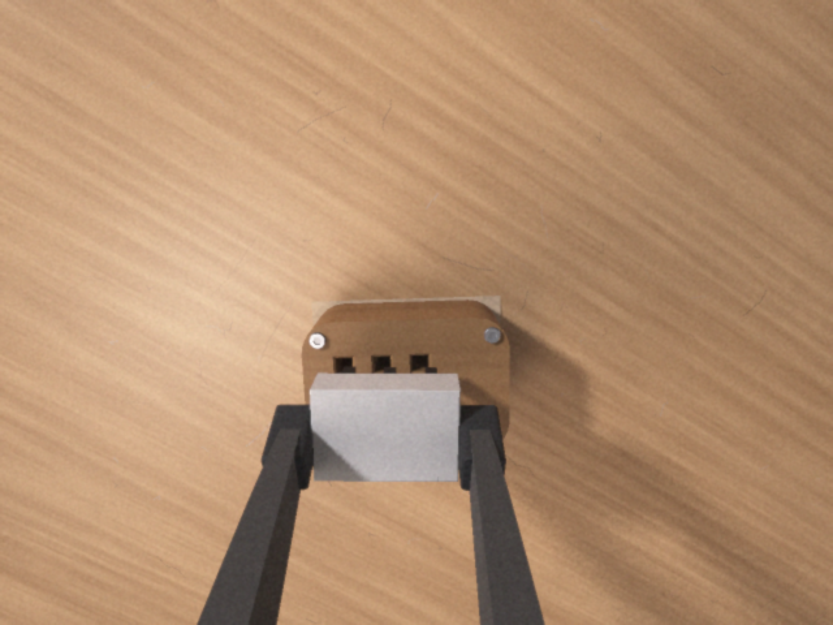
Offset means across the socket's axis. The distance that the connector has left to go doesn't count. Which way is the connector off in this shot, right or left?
It's off to the right.
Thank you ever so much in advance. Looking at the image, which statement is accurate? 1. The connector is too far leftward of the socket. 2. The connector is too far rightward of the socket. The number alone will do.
2
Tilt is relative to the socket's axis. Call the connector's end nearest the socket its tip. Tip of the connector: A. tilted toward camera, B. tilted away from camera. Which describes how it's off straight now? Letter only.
A
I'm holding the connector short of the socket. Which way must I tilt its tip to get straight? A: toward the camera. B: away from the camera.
B
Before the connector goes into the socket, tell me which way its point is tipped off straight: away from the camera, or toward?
Toward
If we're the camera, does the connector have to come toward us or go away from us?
away from us
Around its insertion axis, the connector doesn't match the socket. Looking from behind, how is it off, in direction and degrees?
Clockwise by 2.0°
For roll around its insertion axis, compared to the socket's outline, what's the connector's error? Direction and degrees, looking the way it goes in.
Clockwise 2.0°
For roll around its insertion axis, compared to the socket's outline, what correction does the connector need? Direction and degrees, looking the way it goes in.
Counterclockwise 2.0°
